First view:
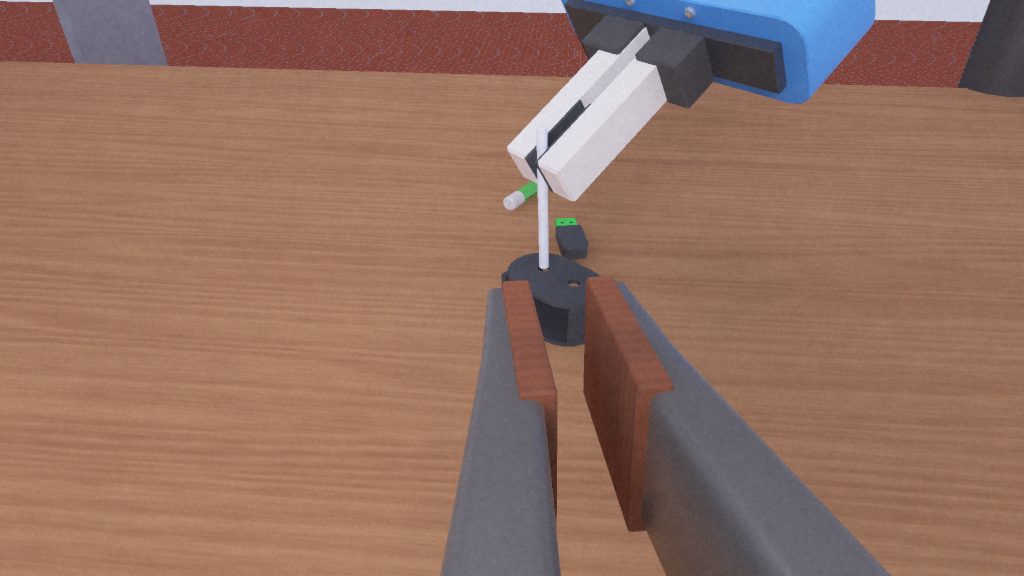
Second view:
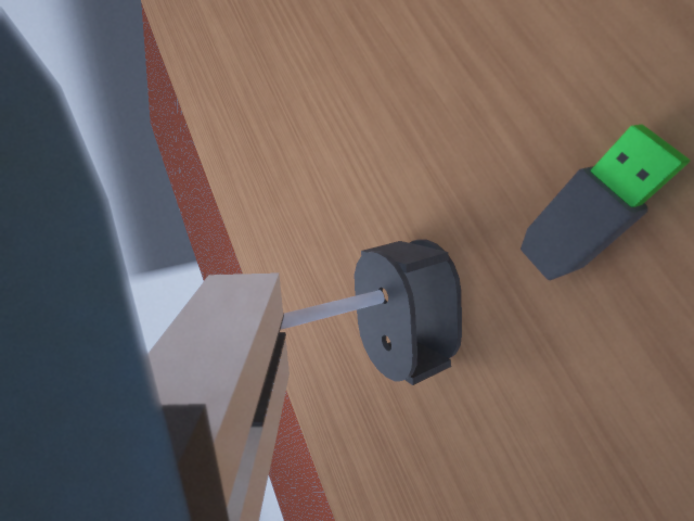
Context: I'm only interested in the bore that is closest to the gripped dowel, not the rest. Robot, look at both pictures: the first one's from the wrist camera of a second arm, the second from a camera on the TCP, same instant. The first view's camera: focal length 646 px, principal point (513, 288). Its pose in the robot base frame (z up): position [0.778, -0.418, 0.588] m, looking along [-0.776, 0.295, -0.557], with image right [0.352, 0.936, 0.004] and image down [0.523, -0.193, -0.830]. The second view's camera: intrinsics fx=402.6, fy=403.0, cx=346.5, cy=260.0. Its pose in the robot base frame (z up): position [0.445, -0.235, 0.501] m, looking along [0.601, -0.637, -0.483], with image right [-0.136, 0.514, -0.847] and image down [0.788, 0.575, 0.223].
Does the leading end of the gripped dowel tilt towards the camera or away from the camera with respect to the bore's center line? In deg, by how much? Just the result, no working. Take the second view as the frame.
Away, 2.1 degrees
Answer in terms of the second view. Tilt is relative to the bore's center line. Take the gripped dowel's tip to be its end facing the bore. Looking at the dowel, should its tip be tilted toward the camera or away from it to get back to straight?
toward
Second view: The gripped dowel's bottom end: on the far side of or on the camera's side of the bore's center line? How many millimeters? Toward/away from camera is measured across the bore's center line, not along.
Far side, 0.2 mm
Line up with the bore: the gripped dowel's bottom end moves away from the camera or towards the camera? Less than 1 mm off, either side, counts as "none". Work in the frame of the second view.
none
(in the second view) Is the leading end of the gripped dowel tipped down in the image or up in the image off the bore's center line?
Down
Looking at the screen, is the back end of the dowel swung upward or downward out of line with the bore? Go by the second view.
upward
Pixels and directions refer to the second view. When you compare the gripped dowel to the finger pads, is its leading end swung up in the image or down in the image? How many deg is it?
Down, 3.9 degrees
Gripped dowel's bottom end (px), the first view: (544, 267)
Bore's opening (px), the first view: (543, 267)
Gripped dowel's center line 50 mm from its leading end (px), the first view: (542, 167)
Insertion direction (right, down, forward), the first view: [0.00, 0.83, 0.56]
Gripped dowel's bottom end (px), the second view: (382, 296)
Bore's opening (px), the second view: (382, 295)
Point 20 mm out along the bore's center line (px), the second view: (334, 311)
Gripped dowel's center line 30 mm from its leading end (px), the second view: (305, 315)
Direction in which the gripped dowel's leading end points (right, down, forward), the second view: [0.85, -0.16, 0.51]
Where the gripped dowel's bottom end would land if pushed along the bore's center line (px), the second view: (382, 296)
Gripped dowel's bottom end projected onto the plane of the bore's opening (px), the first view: (544, 268)
